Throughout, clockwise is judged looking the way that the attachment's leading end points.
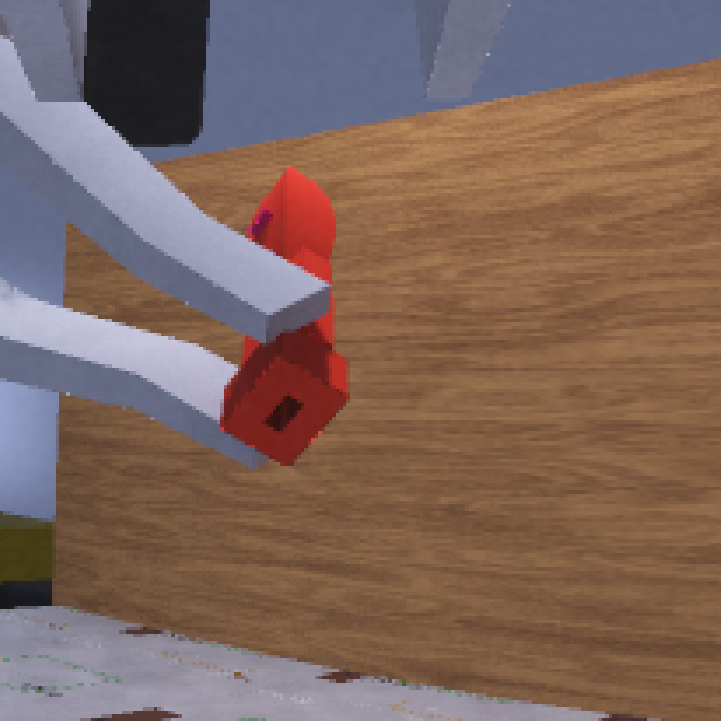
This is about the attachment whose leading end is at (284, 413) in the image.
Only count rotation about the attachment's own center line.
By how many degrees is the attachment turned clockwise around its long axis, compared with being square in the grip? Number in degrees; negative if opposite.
-30

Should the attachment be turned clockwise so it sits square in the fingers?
yes
